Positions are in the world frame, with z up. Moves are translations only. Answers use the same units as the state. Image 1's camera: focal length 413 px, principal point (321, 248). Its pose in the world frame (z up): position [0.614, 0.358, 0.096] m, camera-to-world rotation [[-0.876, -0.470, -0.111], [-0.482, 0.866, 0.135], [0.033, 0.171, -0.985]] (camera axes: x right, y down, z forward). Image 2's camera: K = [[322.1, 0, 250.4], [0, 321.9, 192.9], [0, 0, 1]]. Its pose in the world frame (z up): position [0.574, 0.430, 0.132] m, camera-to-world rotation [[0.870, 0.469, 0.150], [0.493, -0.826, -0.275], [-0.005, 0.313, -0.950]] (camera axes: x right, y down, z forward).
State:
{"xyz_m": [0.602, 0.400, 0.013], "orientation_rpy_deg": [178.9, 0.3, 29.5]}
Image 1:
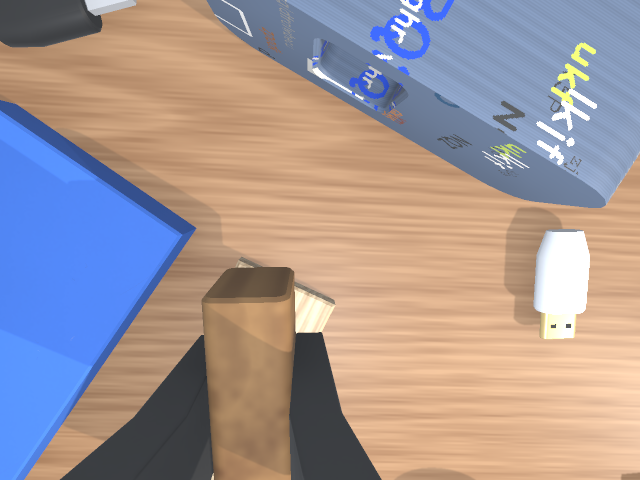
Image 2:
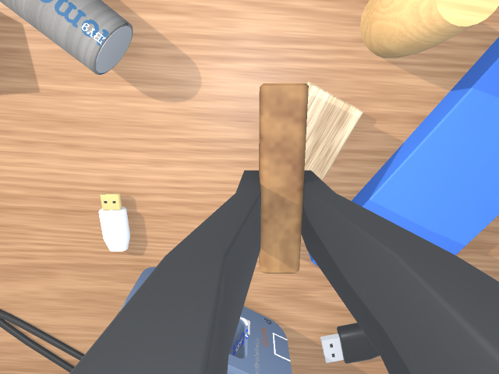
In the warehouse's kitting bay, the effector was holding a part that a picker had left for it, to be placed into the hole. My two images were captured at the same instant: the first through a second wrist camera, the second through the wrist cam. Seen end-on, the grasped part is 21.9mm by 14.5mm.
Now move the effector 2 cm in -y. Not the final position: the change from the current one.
[0.000, -0.020, 0.000]
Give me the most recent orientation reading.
[178.9, 0.3, 29.5]
